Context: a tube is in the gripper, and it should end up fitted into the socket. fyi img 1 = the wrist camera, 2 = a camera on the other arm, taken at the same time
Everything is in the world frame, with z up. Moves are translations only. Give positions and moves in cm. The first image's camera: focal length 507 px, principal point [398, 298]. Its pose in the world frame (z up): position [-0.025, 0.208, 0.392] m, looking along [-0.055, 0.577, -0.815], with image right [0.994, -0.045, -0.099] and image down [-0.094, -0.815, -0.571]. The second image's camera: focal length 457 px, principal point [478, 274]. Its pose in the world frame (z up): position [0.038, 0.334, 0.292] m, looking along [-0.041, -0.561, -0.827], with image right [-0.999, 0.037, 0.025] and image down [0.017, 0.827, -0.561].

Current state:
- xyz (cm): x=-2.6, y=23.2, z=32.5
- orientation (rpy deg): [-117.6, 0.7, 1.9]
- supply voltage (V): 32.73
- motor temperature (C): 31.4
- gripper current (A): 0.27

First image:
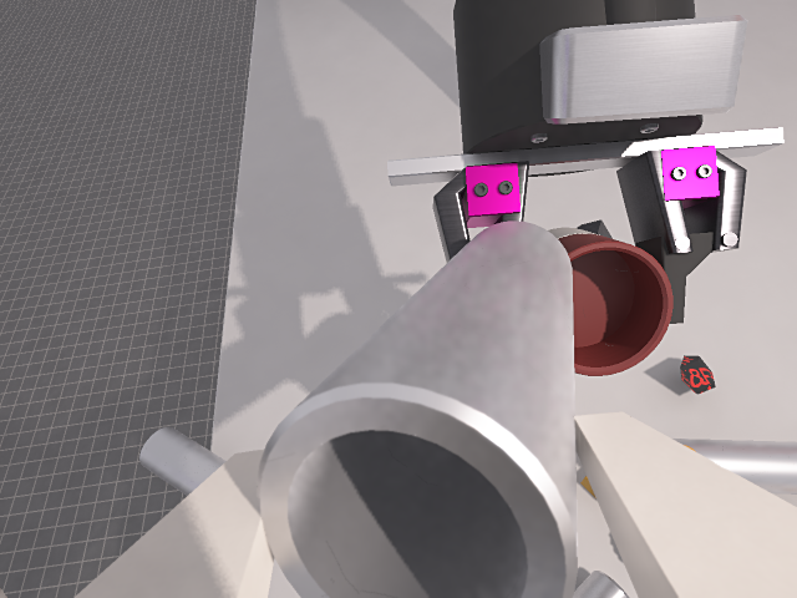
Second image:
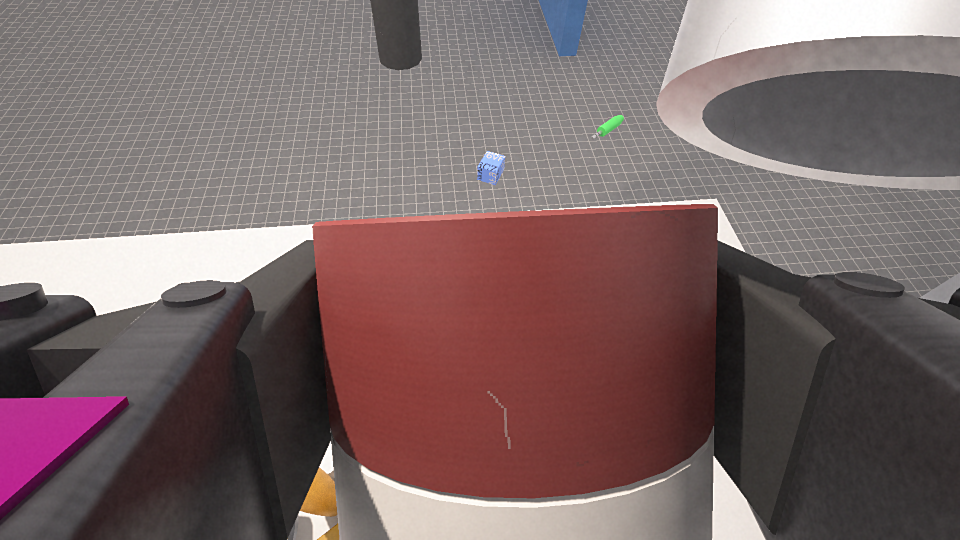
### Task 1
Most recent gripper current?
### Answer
0.27 A
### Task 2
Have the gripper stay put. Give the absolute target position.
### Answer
x=-2.6, y=23.2, z=32.5
